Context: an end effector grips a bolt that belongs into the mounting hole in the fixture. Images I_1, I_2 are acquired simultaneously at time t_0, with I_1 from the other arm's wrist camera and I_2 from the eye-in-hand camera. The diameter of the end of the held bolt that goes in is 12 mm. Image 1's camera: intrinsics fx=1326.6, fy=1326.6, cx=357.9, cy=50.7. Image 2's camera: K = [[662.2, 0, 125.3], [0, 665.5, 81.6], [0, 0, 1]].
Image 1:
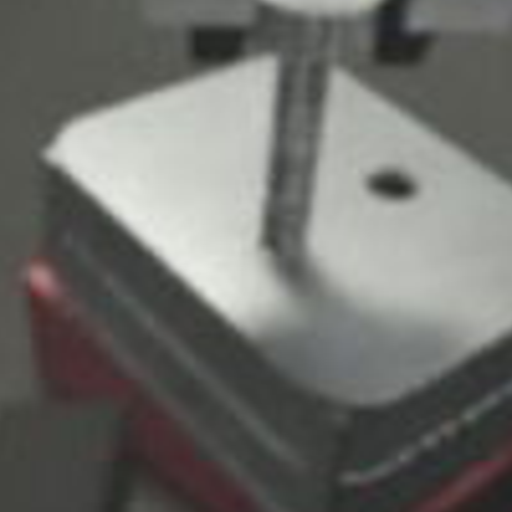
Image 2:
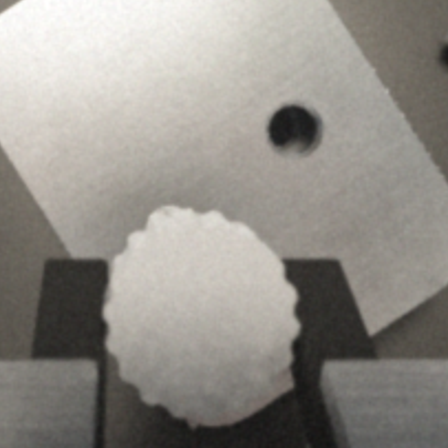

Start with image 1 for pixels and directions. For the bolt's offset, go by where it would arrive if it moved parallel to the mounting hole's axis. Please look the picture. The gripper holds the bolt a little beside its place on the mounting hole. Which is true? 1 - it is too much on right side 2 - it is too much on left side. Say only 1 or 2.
2
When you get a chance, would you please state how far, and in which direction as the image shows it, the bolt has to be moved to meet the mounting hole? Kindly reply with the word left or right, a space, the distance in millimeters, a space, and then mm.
right 24 mm
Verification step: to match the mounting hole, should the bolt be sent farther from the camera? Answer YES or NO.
YES
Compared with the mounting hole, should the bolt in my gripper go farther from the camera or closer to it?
It should go farther from the camera.
